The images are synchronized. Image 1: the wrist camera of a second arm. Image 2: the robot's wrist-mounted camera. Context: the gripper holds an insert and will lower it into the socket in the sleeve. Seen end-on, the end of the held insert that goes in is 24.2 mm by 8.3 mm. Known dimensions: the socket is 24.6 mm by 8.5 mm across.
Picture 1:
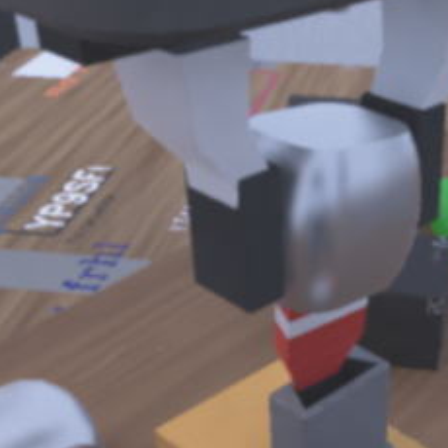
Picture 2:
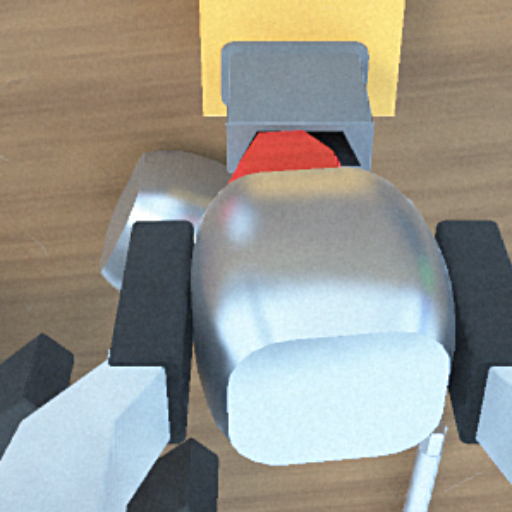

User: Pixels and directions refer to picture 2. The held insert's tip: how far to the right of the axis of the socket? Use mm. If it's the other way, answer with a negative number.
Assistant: -3.6
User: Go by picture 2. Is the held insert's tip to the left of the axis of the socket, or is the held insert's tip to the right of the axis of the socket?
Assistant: Left
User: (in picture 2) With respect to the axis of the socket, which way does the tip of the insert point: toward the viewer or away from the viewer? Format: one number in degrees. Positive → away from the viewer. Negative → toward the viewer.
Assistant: 0
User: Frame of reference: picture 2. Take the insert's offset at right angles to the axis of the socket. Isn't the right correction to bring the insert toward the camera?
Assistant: No
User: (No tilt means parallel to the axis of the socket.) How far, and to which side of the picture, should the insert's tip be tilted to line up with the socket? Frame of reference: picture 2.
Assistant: 6° to the right
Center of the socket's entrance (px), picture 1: (330, 378)
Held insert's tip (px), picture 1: (311, 377)
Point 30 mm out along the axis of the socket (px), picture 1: (330, 265)
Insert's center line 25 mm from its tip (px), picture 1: (318, 280)
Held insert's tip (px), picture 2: (280, 140)
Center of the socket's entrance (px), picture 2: (299, 149)
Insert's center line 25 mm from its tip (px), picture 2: (299, 227)
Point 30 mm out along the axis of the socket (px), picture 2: (307, 257)
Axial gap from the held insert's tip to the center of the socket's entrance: 0.8 mm
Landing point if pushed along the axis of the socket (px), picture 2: (280, 137)
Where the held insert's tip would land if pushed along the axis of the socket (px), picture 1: (311, 380)
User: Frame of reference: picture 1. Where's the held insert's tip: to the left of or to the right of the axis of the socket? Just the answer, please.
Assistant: Left
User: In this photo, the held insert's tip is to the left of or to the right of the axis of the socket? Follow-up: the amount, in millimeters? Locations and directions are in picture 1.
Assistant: 4.5 mm left
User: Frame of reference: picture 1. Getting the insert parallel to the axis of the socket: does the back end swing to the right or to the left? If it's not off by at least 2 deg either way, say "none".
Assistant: Left
